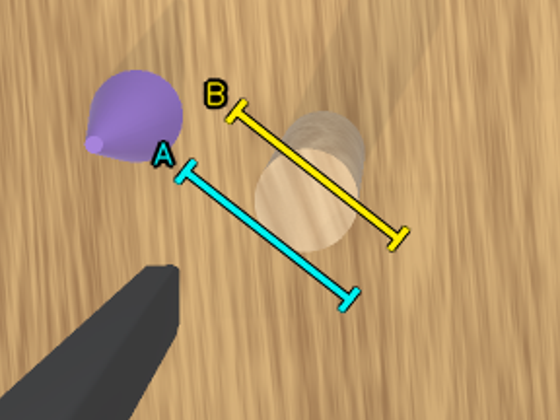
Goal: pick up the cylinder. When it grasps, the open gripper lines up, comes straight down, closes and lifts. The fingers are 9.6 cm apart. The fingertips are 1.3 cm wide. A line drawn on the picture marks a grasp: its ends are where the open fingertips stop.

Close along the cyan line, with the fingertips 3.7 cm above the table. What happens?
The fingers miss it, and close on air.
